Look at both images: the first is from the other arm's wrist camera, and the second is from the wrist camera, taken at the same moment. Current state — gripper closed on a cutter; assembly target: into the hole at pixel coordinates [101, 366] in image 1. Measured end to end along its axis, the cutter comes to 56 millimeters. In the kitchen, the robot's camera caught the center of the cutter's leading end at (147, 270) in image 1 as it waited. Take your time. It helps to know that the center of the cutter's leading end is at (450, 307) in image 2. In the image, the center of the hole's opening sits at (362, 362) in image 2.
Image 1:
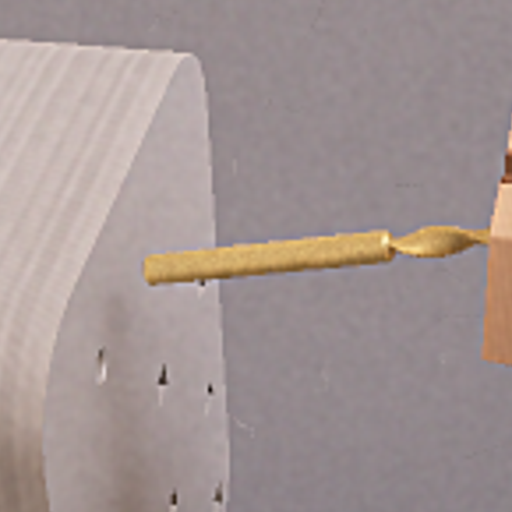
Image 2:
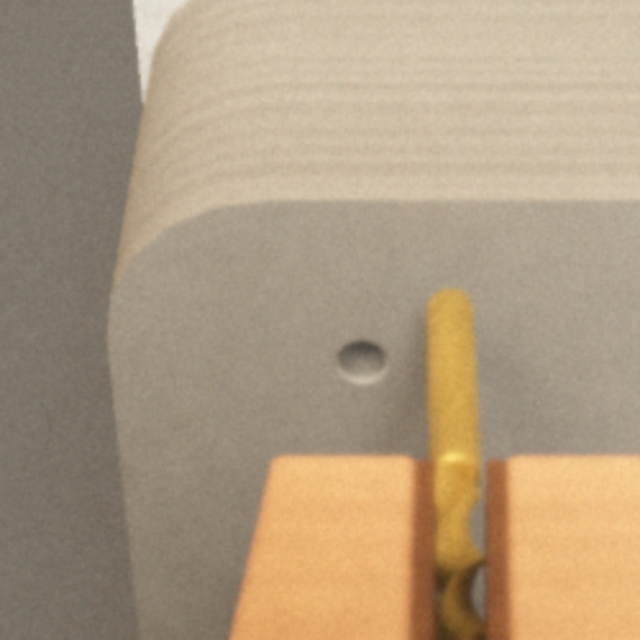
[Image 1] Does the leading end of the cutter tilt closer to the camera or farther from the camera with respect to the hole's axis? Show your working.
If it were straight, the cutter would be seen about 76° from end-on
It's seen about 68° from end-on
Its back end leans 76 - 68 = 8° closer to the camera, so its leading end points farther from the camera
Answer: farther
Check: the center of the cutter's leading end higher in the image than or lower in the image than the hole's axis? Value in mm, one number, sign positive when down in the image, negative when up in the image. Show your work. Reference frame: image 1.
Leading end at (147, 270), hole at (101, 366)
Gap along the axis ≈ 3.8 mm
Pushed straight in, it lands at (112, 266)
Its miss has a component of 100.6 px up in the image
Scale that way ≈ 9.73 px/mm
Offset = 100.6 / 9.73 = 10.3 mm
Answer: -10.3
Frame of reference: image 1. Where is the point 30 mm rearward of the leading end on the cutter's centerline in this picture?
(439, 241)
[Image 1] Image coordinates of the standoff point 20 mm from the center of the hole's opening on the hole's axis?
(294, 392)
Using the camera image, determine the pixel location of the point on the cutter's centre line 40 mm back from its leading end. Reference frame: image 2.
(460, 603)
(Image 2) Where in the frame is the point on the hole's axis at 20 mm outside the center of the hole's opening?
(353, 553)
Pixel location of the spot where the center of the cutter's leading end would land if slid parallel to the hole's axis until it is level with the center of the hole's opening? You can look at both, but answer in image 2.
(450, 274)
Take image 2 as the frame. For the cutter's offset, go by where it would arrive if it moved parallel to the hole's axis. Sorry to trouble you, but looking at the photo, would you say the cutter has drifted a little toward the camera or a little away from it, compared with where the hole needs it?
toward
